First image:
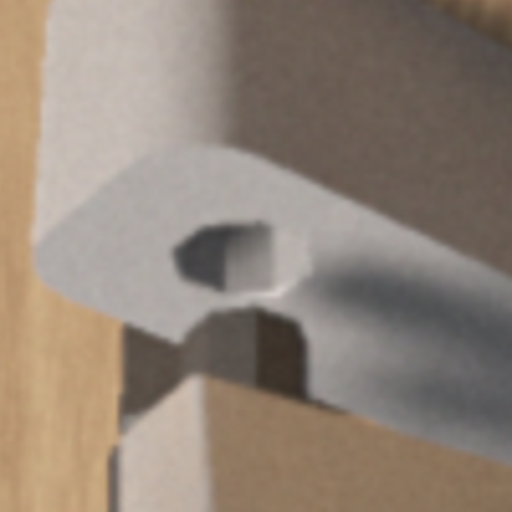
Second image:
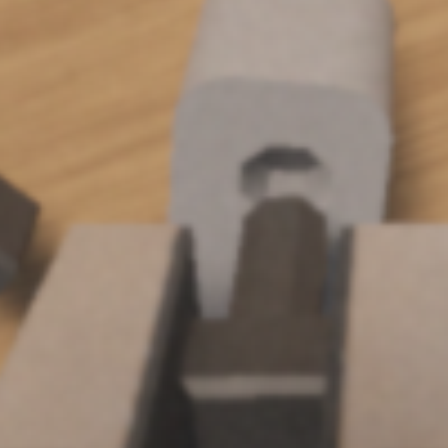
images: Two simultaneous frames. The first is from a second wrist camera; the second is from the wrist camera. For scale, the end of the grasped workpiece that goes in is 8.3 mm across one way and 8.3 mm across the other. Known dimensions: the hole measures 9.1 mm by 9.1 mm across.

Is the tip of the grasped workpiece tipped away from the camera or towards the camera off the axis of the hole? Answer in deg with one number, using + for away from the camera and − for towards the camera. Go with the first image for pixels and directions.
+1
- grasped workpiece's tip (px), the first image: (247, 337)
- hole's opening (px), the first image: (241, 261)
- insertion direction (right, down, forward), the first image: [-0.01, -0.89, 0.45]
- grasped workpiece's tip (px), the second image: (286, 227)
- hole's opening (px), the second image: (284, 183)
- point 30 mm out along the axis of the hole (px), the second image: (253, 408)
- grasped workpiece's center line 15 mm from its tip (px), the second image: (273, 335)
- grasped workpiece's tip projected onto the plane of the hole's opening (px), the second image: (292, 184)
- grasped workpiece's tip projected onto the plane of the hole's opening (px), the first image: (247, 257)
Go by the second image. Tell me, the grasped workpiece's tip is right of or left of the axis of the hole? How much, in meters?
0.0007 m right
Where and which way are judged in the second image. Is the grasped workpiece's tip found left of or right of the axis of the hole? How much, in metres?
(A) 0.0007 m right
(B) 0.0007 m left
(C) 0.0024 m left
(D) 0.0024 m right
A
